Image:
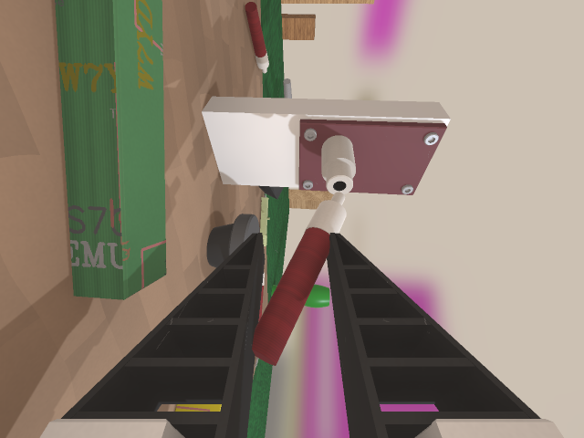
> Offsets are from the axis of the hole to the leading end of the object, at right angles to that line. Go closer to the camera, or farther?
Farther.
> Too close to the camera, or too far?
Too close.
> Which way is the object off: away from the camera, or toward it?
toward
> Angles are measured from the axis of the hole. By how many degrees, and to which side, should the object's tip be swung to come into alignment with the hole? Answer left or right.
20 degrees, left
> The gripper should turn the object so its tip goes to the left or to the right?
So the tip goes to the left.
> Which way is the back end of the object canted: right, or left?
It's canted left.
